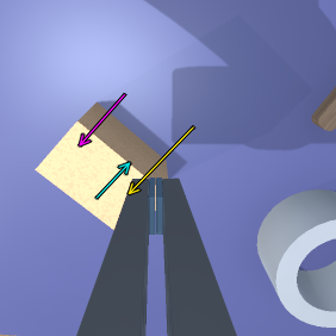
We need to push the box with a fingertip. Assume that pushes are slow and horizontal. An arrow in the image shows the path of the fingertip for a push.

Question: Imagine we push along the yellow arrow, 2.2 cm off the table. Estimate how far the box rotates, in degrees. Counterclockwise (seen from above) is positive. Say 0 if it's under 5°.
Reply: -48
